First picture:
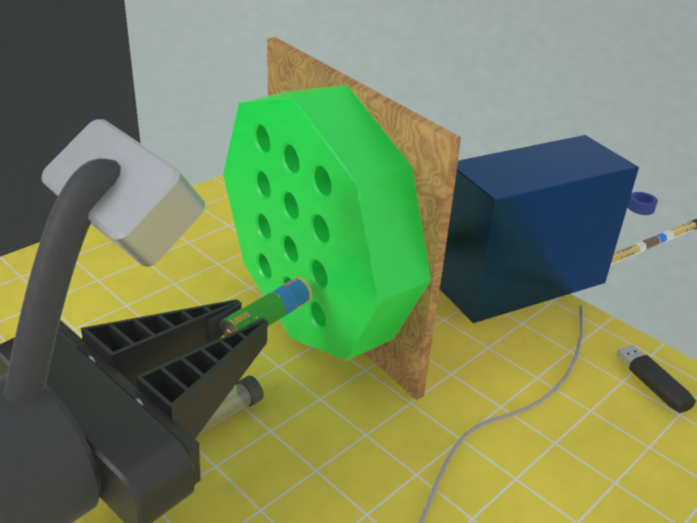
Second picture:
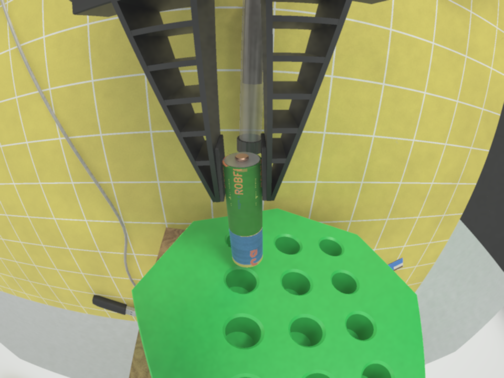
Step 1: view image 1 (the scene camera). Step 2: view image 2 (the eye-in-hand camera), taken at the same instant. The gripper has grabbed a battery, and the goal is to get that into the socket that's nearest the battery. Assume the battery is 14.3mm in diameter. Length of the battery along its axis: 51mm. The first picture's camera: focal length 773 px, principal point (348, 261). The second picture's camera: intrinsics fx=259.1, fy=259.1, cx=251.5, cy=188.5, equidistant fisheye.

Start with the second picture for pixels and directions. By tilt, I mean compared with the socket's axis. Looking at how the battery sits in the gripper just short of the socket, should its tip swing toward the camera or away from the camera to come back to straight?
Its tip should swing 2° toward the camera.

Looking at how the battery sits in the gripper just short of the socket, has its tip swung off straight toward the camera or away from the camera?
Its tip has swung 2° away from the camera.

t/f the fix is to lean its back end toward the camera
false

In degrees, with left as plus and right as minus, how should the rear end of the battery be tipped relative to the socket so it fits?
-11°

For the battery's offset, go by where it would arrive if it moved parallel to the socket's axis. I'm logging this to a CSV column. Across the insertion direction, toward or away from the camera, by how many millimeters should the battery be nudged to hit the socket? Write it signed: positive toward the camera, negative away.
7.8

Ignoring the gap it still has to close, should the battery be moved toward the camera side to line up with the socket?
Yes
